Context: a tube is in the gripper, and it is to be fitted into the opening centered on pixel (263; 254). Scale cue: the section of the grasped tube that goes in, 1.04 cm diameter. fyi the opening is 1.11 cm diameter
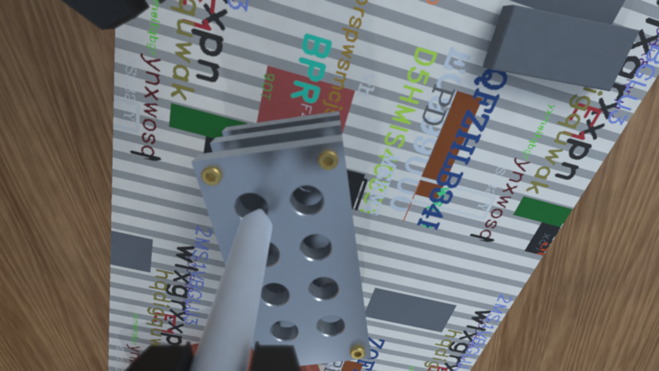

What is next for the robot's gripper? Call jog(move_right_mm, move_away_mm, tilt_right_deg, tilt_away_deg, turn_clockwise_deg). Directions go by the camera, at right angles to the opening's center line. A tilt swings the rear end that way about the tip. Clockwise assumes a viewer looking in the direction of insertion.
jog(5.9, 16.7, -3, 0, 0)
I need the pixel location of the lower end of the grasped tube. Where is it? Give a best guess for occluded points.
x=259, y=212
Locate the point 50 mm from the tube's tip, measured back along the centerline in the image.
x=230, y=326
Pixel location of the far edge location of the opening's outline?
x=259, y=265
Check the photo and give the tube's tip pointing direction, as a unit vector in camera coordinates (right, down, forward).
[-0.06, -0.44, 0.90]
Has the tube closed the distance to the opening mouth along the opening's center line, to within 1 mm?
yes
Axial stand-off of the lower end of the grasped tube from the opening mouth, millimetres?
0 mm
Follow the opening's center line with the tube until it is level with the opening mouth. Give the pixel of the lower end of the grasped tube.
x=259, y=211
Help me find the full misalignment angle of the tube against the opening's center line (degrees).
3.0°
